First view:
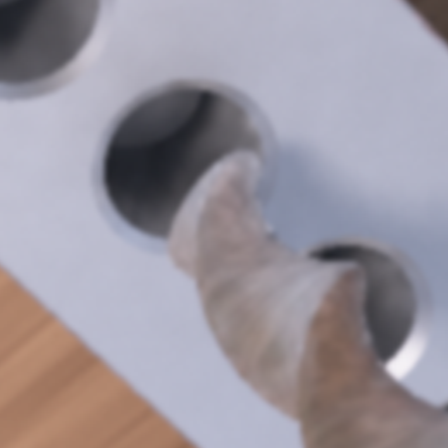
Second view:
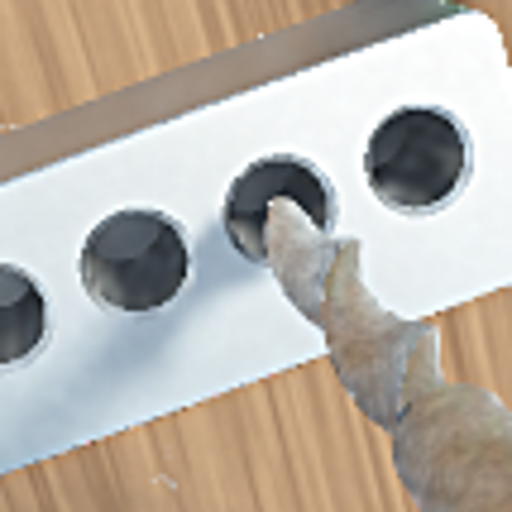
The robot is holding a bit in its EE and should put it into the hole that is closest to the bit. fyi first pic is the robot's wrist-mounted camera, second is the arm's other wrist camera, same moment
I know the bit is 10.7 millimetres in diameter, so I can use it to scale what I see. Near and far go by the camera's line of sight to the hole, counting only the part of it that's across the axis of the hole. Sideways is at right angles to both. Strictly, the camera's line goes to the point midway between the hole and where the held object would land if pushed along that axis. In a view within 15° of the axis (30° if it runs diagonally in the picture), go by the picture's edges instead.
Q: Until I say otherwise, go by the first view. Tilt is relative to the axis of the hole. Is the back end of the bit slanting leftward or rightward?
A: It slants rightward.
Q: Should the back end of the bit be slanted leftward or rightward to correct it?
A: It should be slanted leftward.
